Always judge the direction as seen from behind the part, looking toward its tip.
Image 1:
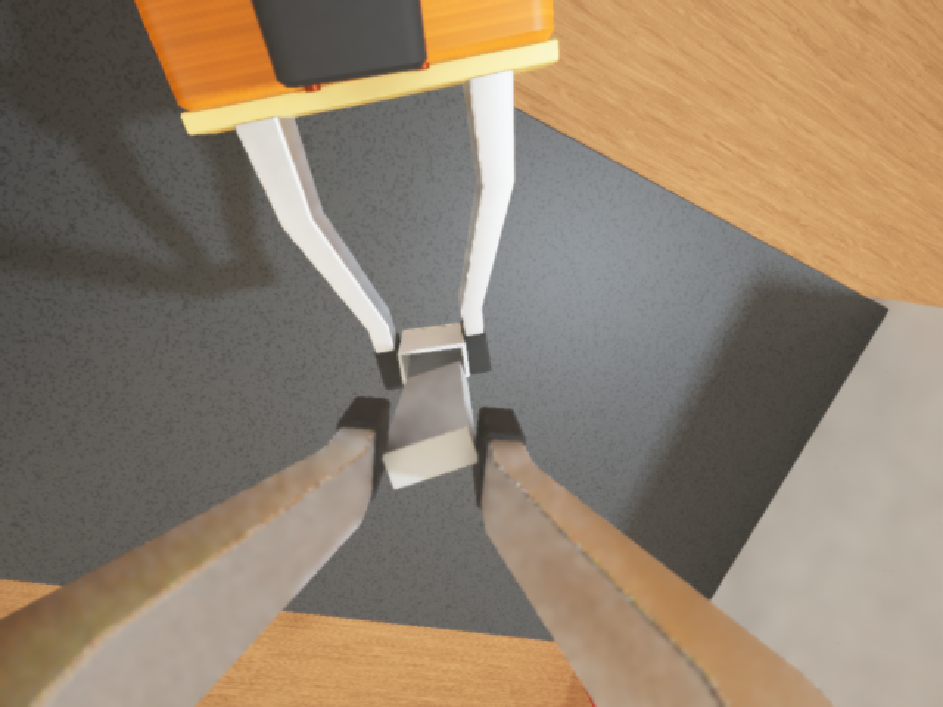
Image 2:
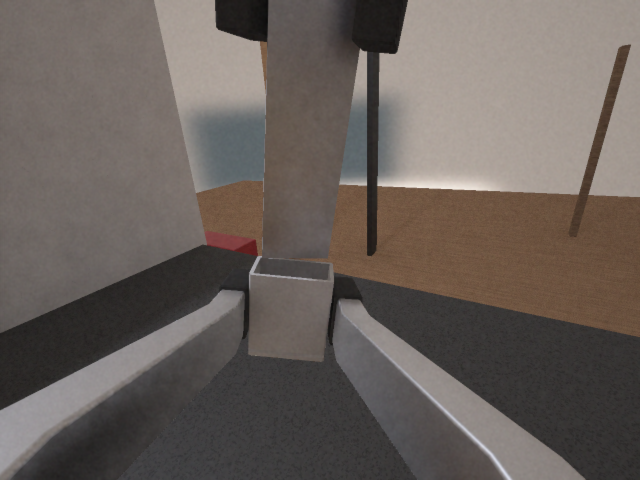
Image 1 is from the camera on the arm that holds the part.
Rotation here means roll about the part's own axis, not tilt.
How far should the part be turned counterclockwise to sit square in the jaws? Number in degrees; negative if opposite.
-24.1
